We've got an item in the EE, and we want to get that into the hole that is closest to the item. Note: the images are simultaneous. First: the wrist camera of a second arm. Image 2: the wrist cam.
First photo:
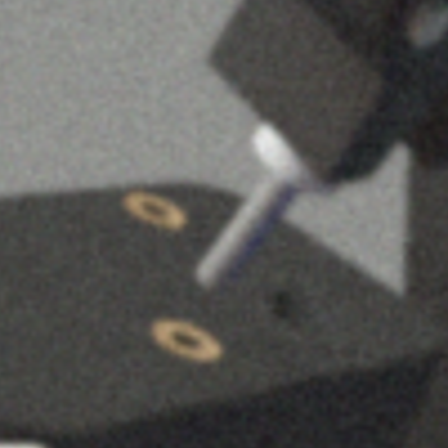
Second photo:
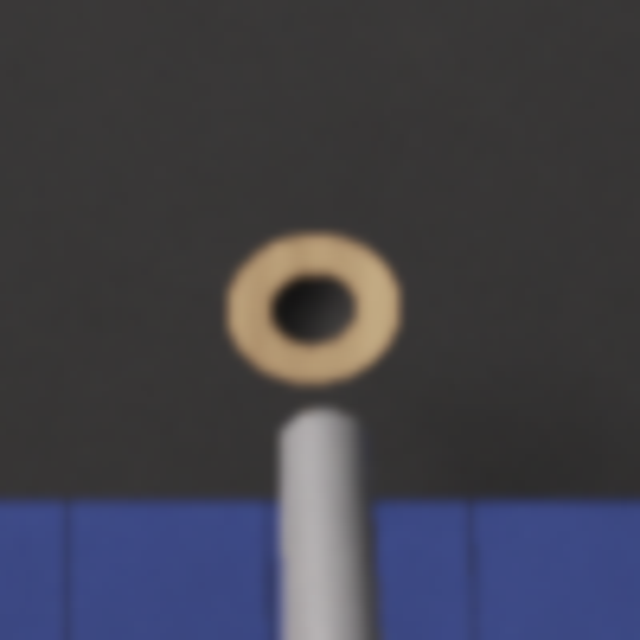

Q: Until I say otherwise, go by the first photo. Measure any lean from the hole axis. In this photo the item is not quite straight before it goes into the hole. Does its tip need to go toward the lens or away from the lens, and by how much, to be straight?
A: Toward the lens, 8.4°
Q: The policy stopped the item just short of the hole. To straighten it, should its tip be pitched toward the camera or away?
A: Its tip should be pitched toward the camera.
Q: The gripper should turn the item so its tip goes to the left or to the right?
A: So the tip goes to the right.
